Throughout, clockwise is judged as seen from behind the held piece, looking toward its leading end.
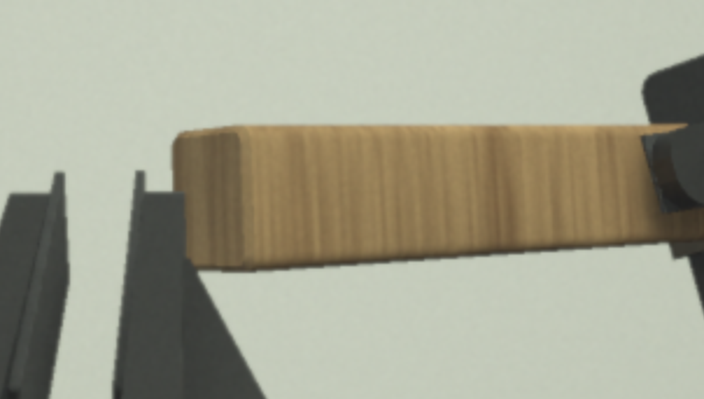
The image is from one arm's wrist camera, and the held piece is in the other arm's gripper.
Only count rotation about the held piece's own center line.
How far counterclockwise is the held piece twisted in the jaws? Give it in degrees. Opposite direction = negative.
+11

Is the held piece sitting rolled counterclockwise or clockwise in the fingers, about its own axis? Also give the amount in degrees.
Counterclockwise, 11°
